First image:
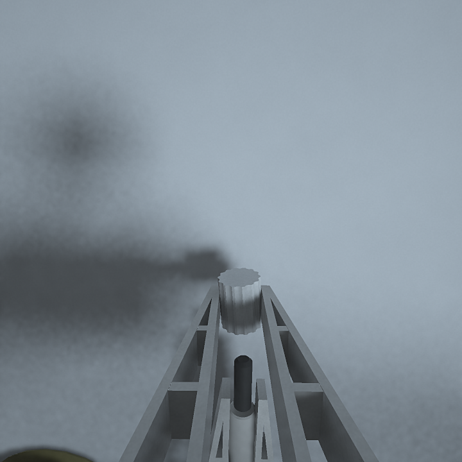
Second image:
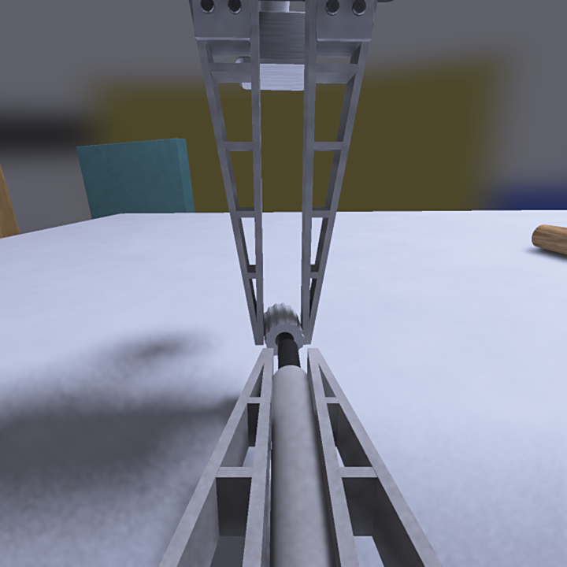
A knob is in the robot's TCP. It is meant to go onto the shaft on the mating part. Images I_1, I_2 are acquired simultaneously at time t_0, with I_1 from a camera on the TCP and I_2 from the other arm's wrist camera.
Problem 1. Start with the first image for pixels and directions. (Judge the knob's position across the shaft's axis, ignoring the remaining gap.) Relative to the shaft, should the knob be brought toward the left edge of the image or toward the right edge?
It should be brought toward the right edge.

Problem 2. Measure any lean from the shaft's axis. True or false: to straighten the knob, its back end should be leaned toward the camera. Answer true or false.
false

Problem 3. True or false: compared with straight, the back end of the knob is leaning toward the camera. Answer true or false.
true

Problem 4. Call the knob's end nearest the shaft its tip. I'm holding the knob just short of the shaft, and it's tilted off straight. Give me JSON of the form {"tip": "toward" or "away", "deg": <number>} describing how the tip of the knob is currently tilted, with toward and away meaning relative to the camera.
{"tip": "away", "deg": 3.9}

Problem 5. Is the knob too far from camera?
Yes

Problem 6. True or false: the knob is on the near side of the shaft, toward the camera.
False

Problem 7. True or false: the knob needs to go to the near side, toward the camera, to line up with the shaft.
True

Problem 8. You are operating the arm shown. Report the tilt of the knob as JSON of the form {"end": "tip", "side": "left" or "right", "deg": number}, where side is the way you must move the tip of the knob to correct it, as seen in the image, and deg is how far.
{"end": "tip", "side": "left", "deg": 3.8}
